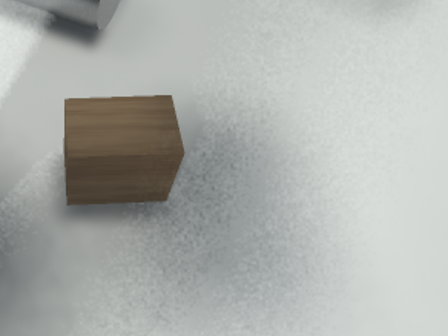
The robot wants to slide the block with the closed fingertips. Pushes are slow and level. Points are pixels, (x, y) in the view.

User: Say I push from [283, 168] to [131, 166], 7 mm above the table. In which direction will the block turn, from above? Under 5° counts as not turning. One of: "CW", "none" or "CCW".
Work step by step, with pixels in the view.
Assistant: In the view, it goes mostly left.
The center of mass is at [117, 152]. Projected to the push's height, it's at [114, 166].
The push's line passes through the center of mass.
Pushing left, through the center of mass, slides it with almost no turn.
Answer: none
